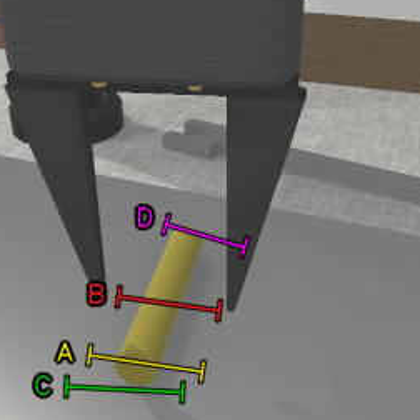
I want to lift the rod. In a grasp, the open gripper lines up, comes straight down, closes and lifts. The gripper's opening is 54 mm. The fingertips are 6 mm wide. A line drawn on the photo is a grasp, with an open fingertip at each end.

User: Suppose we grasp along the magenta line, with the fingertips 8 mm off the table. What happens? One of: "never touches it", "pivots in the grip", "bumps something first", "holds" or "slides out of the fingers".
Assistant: never touches it
